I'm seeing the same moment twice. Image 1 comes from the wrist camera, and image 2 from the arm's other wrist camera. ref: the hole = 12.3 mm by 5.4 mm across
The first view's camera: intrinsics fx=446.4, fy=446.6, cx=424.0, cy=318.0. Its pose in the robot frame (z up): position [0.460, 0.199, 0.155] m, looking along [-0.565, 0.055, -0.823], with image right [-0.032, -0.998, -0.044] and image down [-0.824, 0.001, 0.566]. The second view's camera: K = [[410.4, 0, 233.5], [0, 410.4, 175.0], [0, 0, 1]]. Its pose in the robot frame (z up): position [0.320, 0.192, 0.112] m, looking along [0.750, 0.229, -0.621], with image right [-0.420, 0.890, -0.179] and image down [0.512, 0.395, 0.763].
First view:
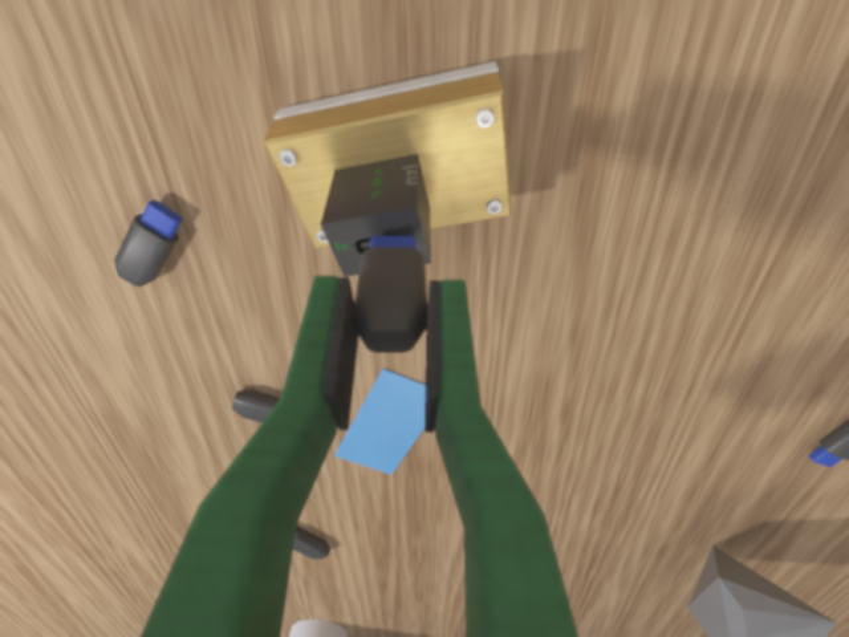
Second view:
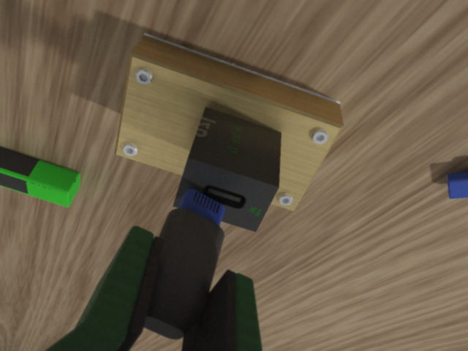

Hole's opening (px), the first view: (377, 244)
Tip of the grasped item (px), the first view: (393, 243)
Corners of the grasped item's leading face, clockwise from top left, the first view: (370, 235), (415, 235), (415, 251), (371, 251)
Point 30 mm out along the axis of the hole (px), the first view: (368, 329)
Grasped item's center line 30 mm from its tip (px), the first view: (390, 319)
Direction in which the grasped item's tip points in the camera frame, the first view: [-0.03, -0.65, 0.76]
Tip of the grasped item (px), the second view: (204, 201)
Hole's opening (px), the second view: (223, 197)
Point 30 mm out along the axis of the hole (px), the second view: (205, 287)
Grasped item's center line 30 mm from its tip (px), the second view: (170, 299)
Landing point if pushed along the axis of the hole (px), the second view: (206, 195)
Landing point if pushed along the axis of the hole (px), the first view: (393, 237)

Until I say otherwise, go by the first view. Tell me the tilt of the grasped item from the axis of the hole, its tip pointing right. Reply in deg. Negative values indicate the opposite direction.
-1

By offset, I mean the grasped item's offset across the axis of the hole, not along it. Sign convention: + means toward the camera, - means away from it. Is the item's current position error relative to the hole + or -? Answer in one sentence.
The error is +.

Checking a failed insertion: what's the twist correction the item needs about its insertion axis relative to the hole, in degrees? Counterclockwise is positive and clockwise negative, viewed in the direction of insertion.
13°

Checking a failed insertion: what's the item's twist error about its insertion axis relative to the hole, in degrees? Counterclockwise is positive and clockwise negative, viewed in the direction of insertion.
-13°

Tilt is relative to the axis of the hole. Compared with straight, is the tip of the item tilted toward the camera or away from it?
The tip is tilted 7° away from the camera.

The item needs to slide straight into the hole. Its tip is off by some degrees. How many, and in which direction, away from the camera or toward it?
7 degrees, away from the camera.
